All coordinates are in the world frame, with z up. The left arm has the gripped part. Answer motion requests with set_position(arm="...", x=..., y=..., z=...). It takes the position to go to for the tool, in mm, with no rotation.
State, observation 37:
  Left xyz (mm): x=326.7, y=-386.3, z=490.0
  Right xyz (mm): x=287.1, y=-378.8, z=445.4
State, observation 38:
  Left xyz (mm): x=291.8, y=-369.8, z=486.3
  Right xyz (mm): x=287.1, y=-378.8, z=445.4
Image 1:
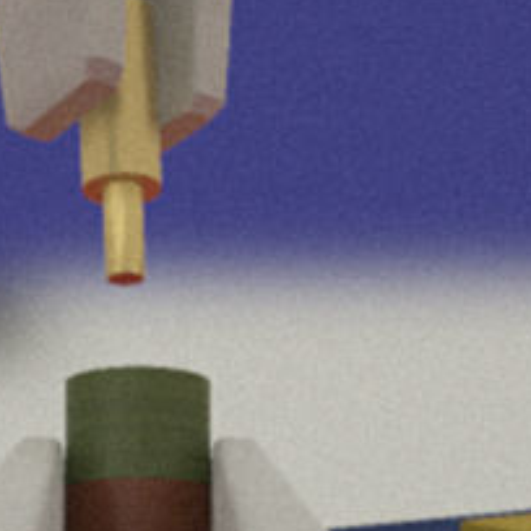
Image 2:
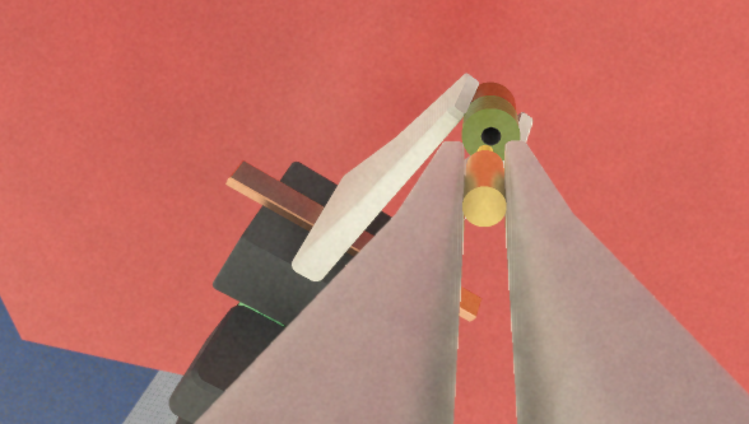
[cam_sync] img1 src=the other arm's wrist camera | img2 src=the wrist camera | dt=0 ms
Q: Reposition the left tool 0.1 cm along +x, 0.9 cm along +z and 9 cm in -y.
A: set_position(arm="left", x=292.8, y=-459.8, z=495.3)
